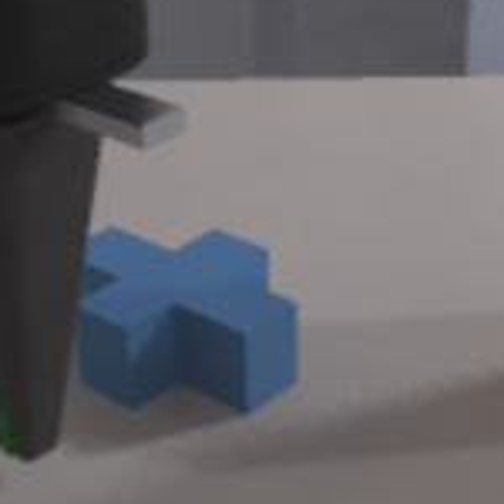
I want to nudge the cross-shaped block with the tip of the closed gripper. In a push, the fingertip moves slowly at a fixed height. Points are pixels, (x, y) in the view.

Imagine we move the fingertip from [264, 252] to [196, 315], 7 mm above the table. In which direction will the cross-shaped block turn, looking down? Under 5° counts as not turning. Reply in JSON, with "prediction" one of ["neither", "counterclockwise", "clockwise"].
{"prediction": "neither"}
